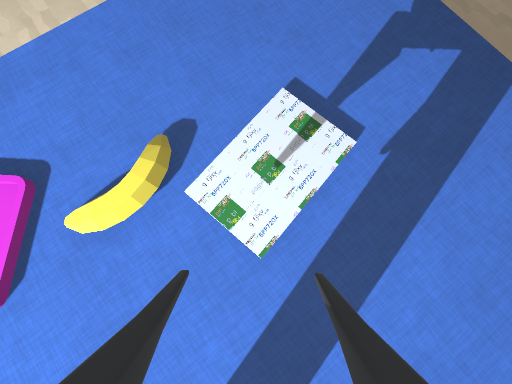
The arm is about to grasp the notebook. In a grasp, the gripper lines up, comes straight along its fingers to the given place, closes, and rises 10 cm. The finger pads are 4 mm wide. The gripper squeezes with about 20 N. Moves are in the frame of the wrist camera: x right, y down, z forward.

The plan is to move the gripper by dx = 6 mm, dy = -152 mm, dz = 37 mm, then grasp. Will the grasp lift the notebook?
No.

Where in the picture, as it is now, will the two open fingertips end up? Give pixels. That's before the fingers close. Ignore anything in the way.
[208, 67] and [311, 70]

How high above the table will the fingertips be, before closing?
66 mm

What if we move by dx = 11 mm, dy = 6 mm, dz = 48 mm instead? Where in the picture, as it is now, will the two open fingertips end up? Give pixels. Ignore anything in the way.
[216, 262] and [314, 264]
